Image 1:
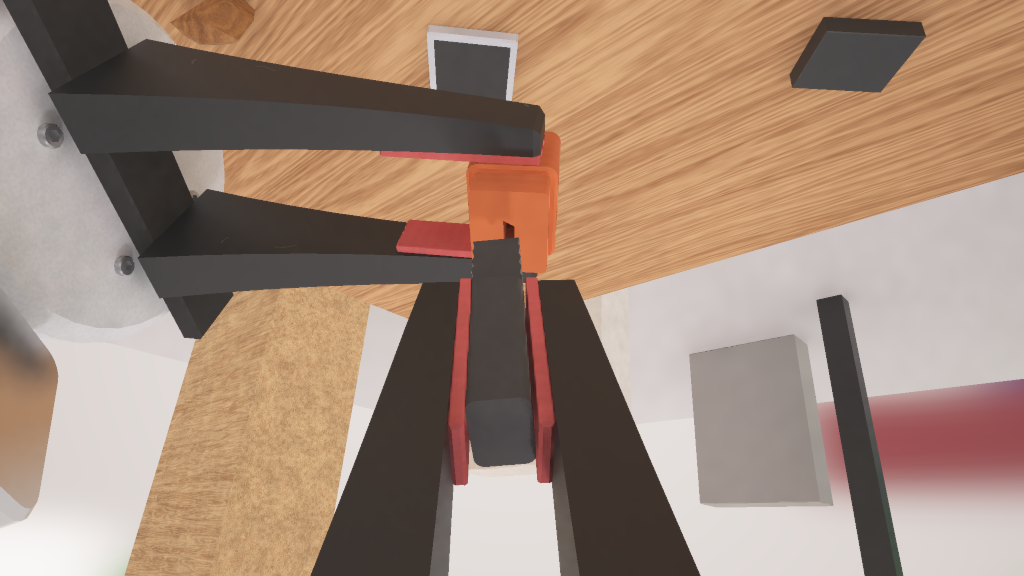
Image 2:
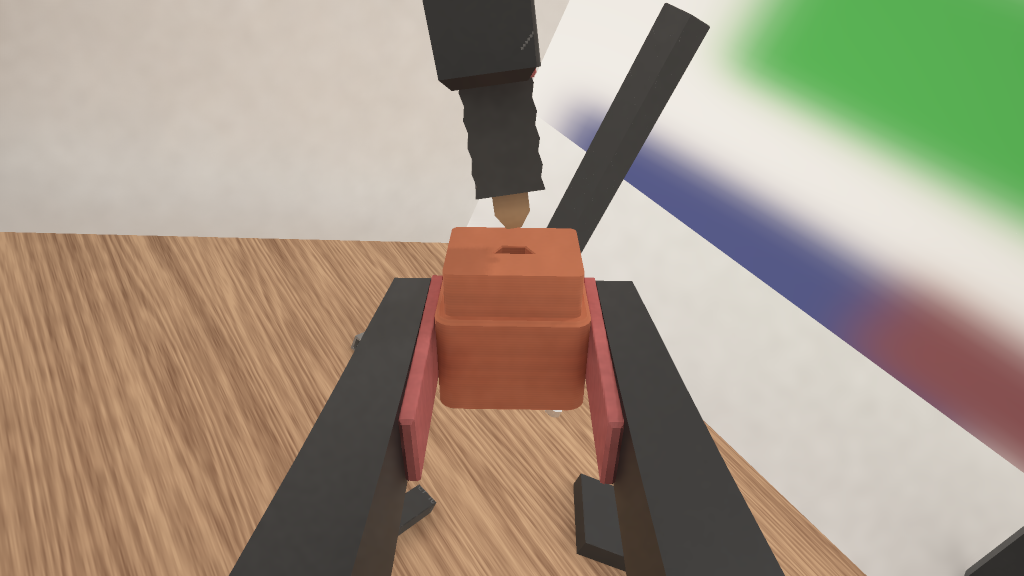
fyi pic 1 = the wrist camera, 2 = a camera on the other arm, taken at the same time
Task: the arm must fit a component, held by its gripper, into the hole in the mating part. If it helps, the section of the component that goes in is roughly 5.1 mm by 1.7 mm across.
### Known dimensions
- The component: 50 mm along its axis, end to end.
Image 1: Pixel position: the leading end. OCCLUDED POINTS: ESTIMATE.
(498, 246)
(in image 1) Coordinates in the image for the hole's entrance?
(508, 233)
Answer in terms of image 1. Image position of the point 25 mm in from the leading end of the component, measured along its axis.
(499, 319)
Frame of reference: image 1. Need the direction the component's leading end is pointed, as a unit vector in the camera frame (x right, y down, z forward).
[-0.03, -0.54, 0.84]
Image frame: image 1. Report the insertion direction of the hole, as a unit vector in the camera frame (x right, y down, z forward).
[0.09, -0.65, 0.75]
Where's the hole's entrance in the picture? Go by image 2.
(513, 249)
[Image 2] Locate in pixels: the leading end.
(514, 227)
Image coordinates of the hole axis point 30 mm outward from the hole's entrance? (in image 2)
(516, 37)
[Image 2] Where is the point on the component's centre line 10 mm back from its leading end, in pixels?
(504, 159)
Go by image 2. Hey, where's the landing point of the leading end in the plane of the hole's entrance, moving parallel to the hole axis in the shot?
(513, 254)
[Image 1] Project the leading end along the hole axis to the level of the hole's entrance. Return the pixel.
(500, 233)
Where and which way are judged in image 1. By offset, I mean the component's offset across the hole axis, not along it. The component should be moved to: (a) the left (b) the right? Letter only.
b
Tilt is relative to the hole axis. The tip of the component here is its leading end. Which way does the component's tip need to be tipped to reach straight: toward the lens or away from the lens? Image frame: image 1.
Toward the lens, by 9°.
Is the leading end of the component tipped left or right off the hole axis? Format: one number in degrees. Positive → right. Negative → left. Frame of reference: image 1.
-6
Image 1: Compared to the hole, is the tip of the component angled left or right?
Left.
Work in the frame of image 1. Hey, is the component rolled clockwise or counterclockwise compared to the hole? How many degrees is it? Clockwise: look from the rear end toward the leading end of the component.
5° counterclockwise
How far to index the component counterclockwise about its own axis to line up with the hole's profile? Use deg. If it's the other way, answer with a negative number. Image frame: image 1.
-5
